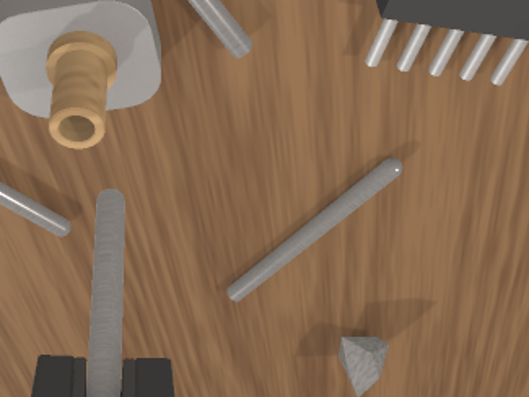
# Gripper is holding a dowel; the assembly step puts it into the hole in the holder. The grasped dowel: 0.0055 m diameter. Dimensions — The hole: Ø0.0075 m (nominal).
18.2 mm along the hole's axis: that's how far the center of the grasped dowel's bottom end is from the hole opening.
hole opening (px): (76, 129)
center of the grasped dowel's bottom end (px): (111, 192)
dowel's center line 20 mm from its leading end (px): (108, 274)
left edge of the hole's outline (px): (58, 128)
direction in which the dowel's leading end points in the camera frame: [-0.01, -0.75, 0.66]
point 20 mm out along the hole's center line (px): (71, 201)

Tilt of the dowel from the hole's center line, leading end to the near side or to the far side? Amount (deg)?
far side, 0.1°

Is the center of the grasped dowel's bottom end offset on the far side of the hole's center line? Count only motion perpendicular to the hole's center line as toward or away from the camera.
no
